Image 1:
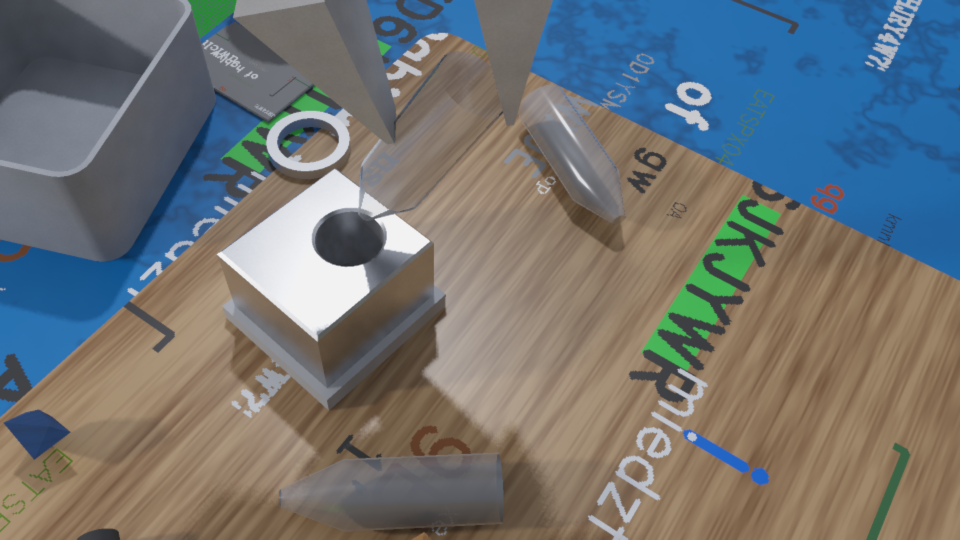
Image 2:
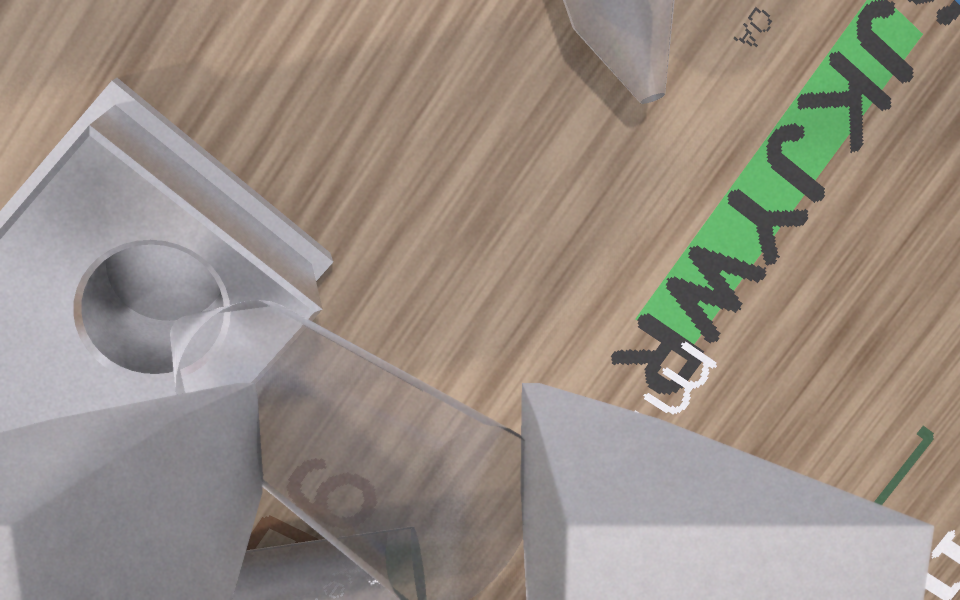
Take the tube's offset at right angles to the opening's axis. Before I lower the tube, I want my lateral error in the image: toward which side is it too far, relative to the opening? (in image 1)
The right.
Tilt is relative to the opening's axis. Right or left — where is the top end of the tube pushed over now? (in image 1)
It is pushed over to the right.
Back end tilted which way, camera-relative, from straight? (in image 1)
Toward the camera.
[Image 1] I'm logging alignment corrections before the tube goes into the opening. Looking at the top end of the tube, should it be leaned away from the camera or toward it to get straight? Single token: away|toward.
away
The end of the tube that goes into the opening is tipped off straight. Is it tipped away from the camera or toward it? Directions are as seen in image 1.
away
